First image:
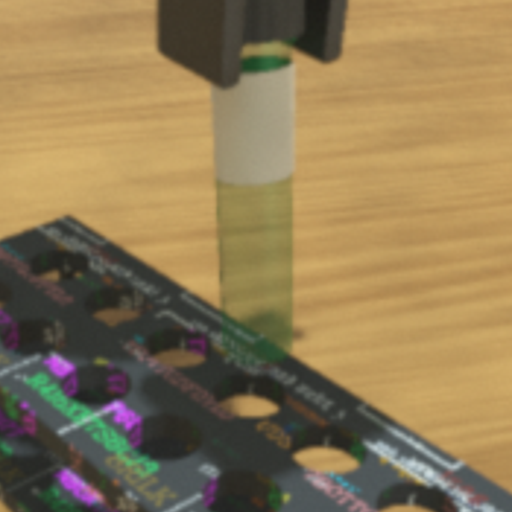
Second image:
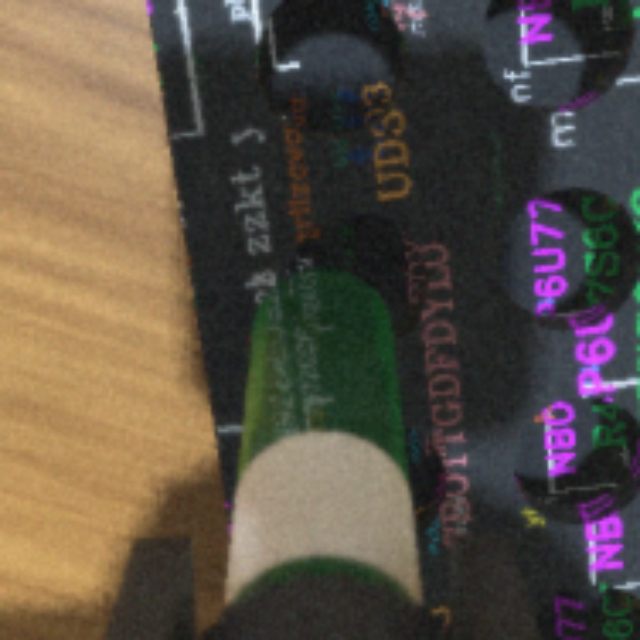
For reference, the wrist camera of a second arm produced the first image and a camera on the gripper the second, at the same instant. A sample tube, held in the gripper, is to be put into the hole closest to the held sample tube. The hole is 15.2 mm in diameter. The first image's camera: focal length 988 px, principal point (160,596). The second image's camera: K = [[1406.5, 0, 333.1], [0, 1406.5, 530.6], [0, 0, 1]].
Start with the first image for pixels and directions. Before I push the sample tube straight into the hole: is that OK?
No. Swing the sample tube's tail end 6° to the right and 7° nearer to the camera, pivoting on its leading end. Move the sample tube 1 mm to the left and 5 mm nearer to the camera. Then push it straight in.
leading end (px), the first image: (258,352)
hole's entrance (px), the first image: (249,394)
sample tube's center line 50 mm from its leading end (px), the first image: (252,85)
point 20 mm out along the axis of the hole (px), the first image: (257,308)
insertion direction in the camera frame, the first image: [-0.01, 0.68, 0.74]
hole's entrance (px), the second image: (357,286)
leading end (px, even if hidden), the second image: (322,330)
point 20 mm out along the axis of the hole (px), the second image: (362,333)
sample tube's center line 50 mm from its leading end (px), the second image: (323,614)
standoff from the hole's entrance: 7 mm
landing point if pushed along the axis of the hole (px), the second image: (322,313)
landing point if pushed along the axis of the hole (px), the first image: (255,381)
